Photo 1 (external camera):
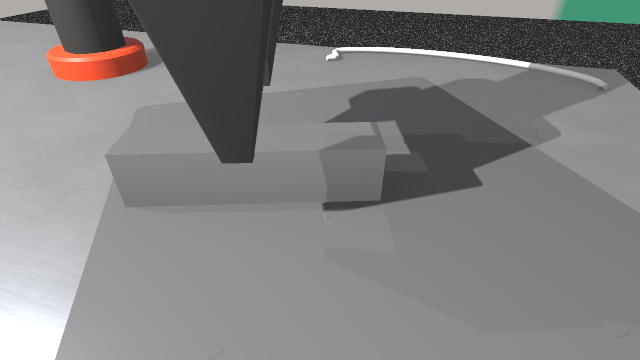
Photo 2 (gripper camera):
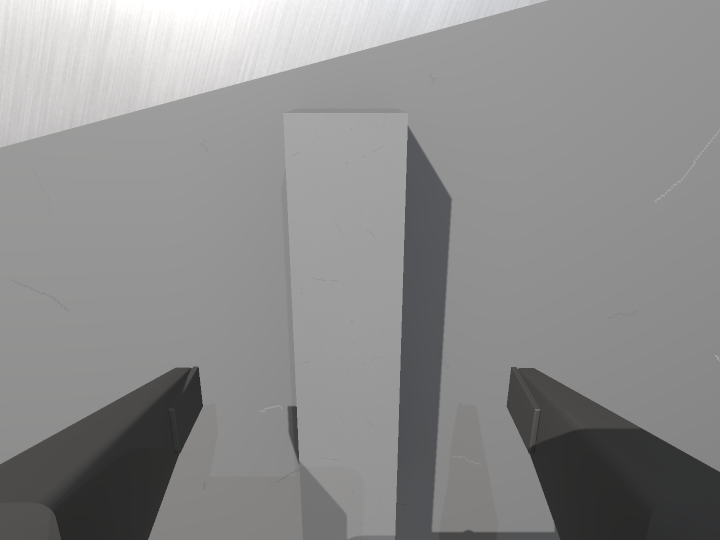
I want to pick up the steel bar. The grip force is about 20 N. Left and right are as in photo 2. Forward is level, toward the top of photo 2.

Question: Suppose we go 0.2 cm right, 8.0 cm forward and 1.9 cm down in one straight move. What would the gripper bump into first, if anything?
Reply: Nothing
